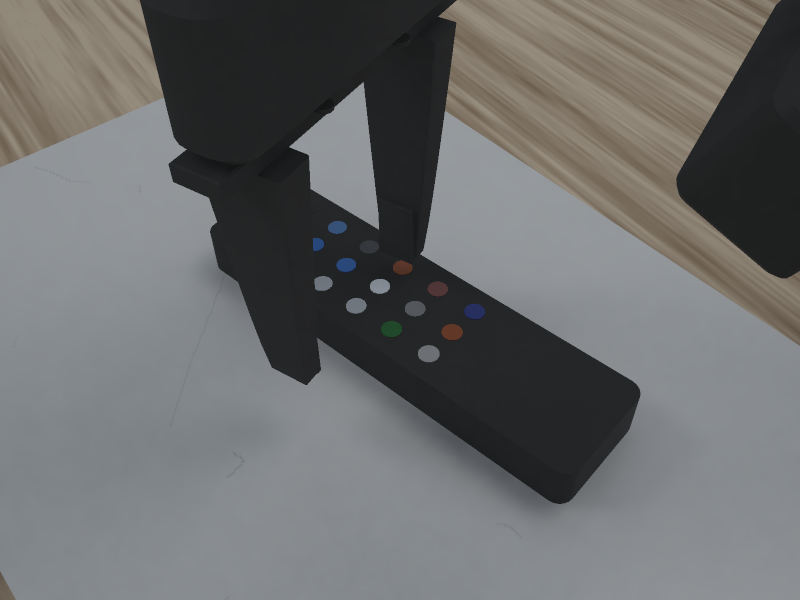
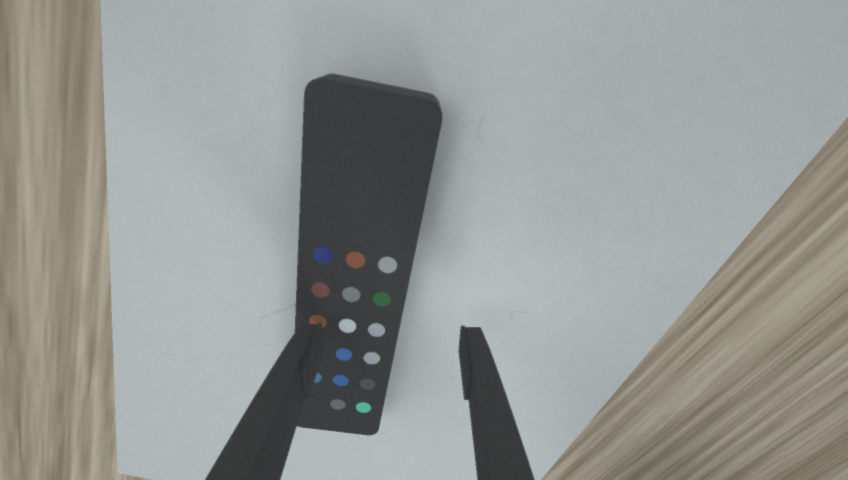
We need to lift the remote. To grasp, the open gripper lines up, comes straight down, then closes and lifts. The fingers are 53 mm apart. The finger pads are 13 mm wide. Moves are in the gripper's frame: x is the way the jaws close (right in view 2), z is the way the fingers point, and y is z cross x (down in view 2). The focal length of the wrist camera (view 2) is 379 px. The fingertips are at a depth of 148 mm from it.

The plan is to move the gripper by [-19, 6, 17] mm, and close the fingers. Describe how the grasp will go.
It's held firmly, and lifts cleanly.
